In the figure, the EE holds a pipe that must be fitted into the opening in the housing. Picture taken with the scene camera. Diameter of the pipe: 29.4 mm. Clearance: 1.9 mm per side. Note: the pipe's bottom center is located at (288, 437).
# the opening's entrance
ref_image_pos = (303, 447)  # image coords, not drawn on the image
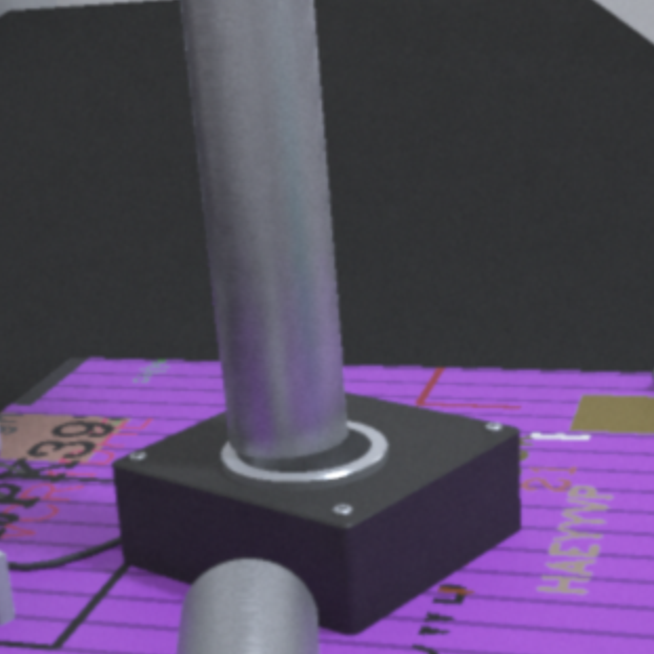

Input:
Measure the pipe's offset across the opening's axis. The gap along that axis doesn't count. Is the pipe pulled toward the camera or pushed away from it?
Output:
pushed
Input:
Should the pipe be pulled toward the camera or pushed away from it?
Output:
pulled
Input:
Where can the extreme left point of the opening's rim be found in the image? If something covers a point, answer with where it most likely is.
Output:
(236, 452)
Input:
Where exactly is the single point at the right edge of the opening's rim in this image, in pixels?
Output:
(371, 442)
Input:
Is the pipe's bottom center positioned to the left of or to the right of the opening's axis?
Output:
left
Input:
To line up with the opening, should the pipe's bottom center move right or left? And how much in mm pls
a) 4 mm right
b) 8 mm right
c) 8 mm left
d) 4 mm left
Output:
a
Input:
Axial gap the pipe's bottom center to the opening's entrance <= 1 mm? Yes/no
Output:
yes
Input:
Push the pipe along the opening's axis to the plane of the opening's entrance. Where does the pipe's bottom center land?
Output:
(288, 440)
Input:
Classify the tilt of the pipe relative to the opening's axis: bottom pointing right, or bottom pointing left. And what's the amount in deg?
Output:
right, 1°
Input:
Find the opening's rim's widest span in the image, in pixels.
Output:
136 px
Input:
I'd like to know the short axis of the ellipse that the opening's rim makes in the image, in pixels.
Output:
48 px
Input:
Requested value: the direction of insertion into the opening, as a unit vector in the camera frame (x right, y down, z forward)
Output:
[0.07, 0.91, 0.42]
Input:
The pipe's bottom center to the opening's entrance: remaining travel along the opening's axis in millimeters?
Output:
1 mm
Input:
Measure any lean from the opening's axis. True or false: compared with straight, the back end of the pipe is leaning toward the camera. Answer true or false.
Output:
false
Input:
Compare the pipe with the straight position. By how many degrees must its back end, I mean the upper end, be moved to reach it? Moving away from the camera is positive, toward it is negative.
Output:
-2°
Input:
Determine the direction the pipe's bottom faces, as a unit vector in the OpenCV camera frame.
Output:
[0.10, 0.92, 0.39]
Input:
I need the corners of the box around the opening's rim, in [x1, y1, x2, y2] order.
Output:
[236, 423, 372, 472]
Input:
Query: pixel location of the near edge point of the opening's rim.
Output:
(305, 472)
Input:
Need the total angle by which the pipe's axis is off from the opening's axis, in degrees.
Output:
2°
